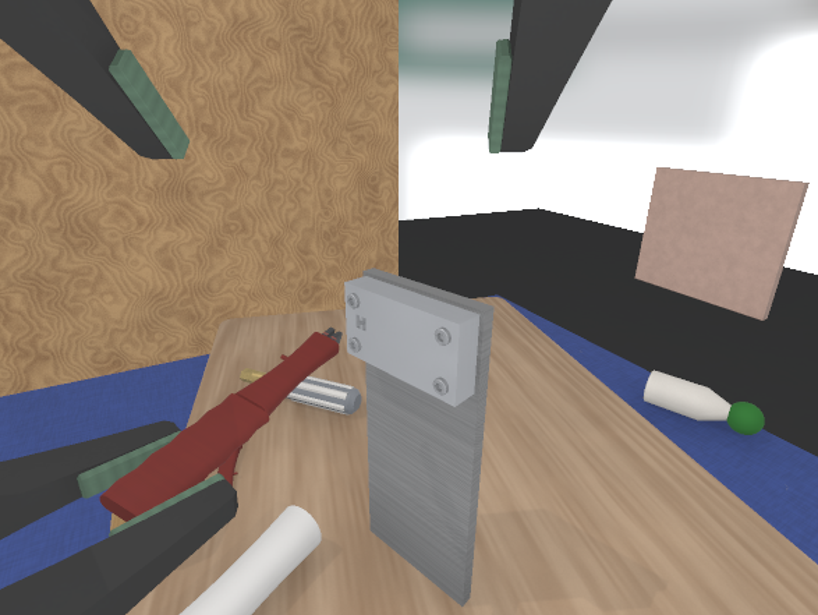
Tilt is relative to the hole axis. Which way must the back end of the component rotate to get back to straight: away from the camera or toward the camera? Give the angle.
Away from the camera, 18°
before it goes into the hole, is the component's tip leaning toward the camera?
no
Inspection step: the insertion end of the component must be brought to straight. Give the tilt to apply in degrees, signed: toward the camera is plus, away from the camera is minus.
18°
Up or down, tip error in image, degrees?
Up 12°
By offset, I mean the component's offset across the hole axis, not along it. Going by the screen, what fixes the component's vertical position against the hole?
Bring it higher
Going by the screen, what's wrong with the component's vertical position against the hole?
It's low
